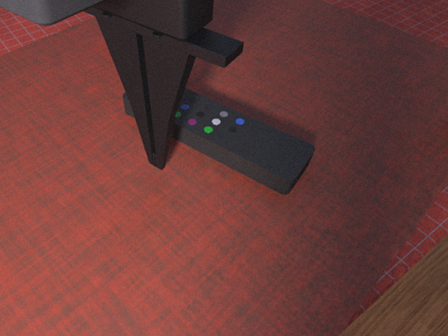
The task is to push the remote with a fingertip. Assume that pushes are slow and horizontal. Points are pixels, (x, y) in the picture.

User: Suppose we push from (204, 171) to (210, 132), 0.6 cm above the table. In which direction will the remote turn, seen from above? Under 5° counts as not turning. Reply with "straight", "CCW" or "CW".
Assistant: straight
